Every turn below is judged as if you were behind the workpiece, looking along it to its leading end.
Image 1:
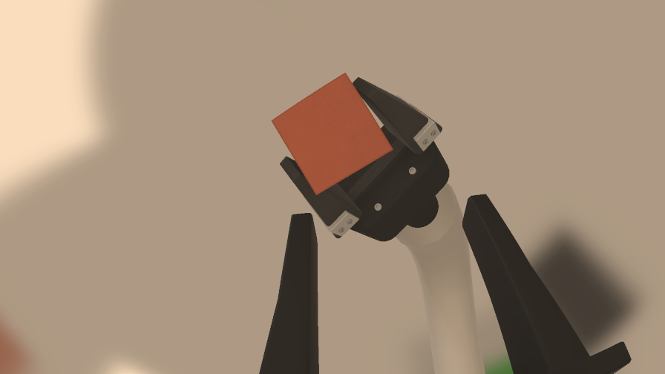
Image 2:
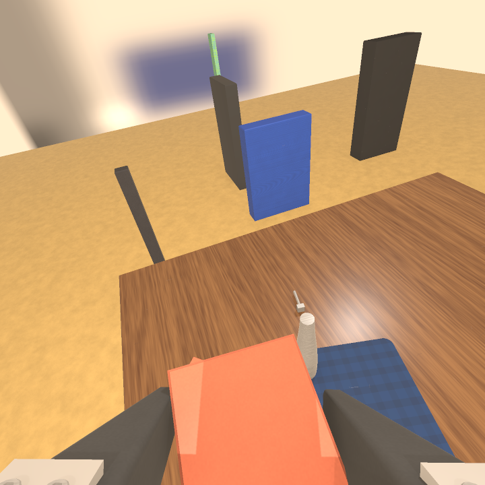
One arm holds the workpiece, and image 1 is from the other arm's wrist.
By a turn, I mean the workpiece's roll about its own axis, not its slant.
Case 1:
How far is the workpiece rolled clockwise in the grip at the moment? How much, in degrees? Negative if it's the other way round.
-16

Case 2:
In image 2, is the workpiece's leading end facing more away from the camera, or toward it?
Away
